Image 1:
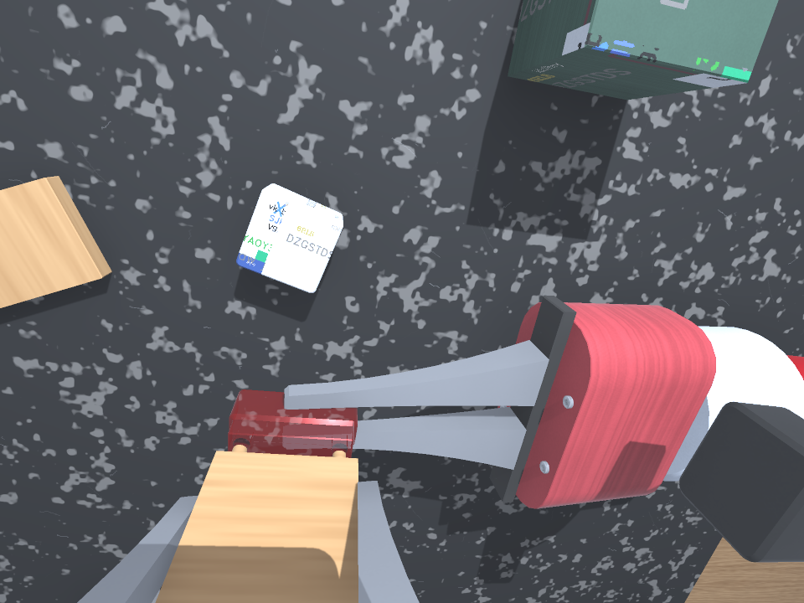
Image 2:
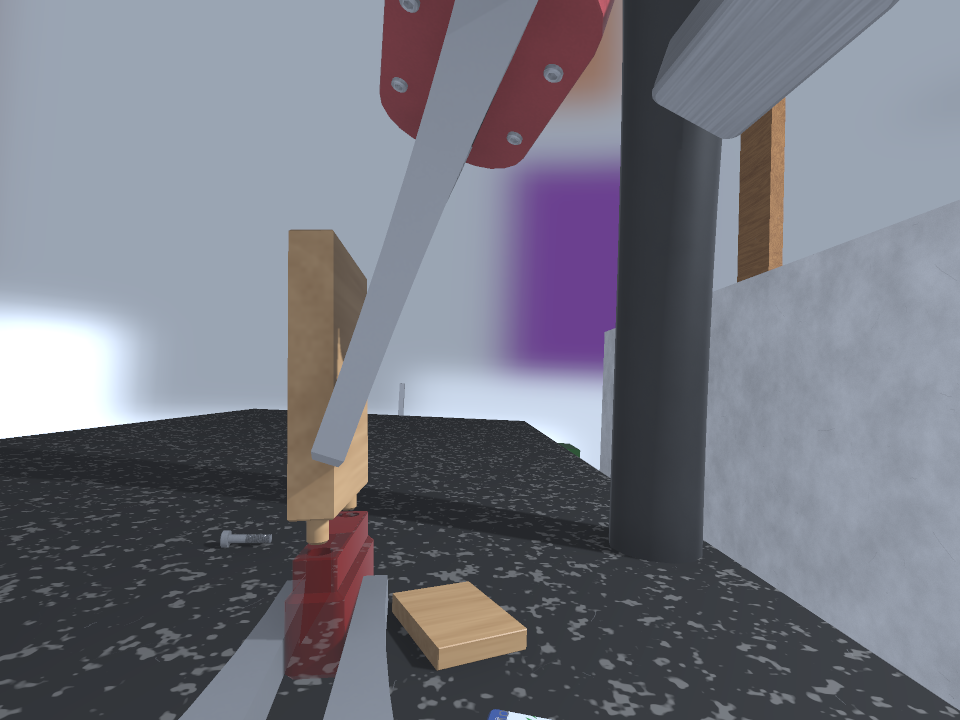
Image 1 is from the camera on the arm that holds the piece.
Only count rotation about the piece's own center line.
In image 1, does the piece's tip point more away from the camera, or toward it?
away
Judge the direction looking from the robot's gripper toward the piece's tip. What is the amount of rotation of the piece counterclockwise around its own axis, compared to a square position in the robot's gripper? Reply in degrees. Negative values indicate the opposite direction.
-9
